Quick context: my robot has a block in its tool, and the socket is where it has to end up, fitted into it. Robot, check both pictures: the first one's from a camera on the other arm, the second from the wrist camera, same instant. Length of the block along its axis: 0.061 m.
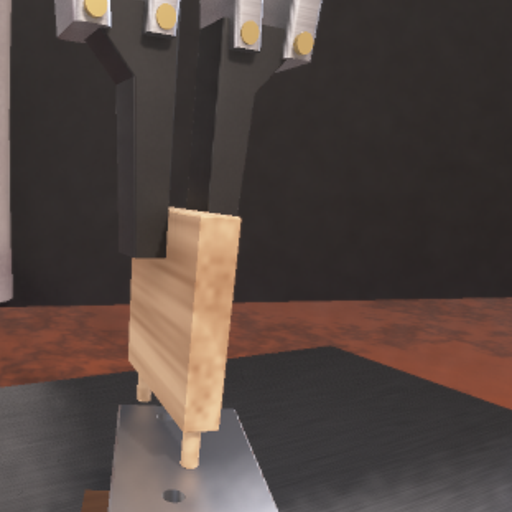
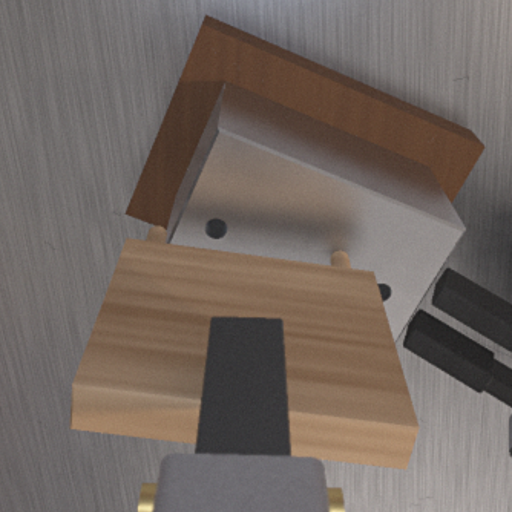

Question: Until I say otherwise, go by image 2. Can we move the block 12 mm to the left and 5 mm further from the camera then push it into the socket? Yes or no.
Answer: No. That move goes the wrong way. Roll the block 15 degrees clockwise, as seen from its rear end. Move the block 12 mm to the right and 5 mm further from the camera. Then push it straight in.
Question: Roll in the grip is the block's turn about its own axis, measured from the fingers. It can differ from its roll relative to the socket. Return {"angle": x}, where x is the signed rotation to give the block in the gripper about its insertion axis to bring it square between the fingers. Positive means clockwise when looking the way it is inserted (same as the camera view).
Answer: {"angle": -7}
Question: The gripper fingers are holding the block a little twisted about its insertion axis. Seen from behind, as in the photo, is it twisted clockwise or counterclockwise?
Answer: Clockwise
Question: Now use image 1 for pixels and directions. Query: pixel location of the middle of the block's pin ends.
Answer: (163, 429)
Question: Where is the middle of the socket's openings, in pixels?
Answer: (168, 450)
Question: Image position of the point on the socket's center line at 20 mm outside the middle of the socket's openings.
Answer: (173, 381)
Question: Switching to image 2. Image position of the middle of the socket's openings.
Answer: (299, 261)
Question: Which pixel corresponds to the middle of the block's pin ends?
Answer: (249, 245)
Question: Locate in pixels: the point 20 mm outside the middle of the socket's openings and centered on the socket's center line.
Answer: (304, 307)
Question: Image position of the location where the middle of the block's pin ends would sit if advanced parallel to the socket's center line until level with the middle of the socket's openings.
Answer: (249, 245)
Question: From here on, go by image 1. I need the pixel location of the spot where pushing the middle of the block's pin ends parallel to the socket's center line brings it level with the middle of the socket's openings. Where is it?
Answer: (163, 429)
